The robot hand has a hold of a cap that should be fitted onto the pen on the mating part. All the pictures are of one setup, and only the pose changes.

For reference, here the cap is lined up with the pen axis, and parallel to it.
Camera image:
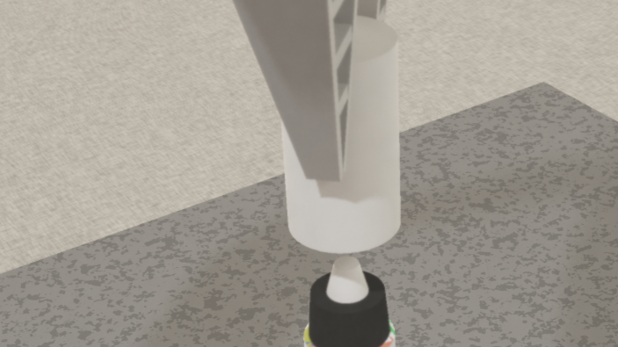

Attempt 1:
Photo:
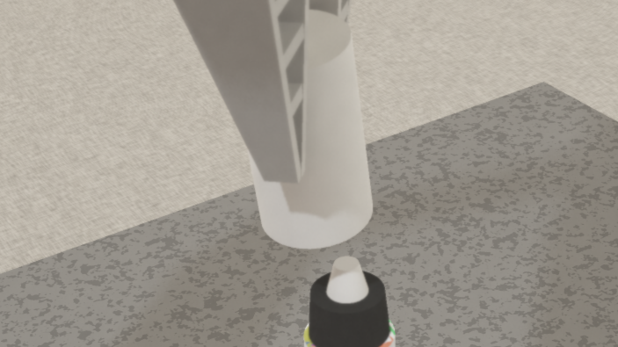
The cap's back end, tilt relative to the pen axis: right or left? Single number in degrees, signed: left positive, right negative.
4
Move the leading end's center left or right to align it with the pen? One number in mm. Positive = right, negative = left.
4.4
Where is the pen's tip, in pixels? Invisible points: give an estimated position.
[346, 263]

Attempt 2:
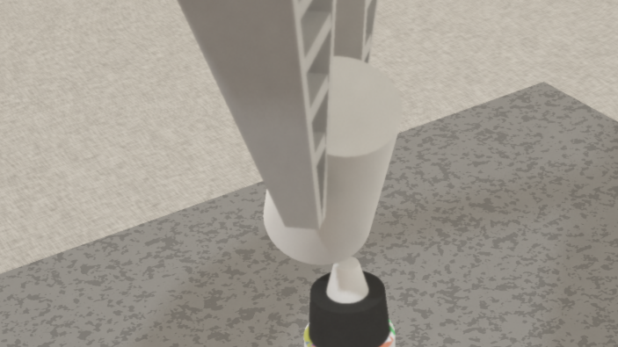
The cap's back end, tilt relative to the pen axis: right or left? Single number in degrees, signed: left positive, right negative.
-8
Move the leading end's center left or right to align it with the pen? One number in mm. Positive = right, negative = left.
4.5
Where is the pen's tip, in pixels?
[346, 263]
